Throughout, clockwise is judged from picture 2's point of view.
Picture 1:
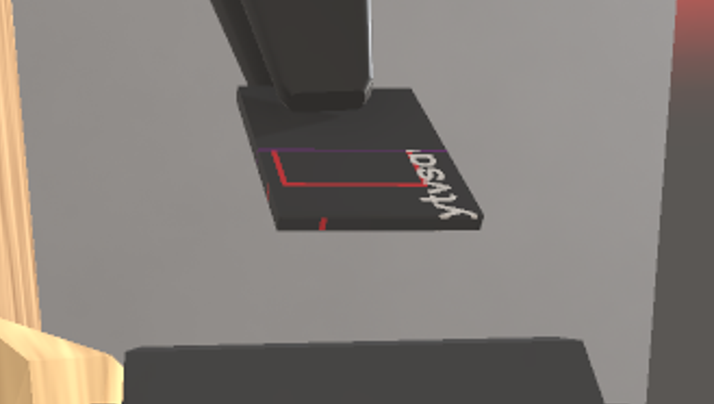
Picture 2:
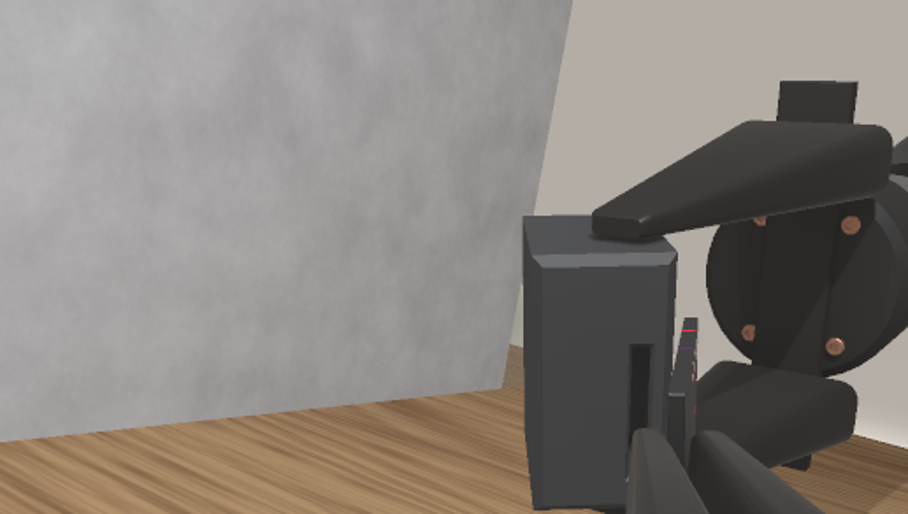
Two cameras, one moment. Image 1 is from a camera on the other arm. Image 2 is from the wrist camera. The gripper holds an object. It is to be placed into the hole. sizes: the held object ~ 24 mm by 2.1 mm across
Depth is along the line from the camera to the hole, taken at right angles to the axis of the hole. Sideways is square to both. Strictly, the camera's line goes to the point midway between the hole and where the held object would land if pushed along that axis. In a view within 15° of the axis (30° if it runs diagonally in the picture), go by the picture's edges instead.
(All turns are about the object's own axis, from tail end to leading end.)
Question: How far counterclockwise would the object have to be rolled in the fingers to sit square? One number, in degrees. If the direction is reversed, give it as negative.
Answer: -4.9
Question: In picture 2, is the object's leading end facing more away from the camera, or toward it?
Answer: away
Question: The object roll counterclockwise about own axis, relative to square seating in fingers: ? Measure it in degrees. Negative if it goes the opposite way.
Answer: 4.9
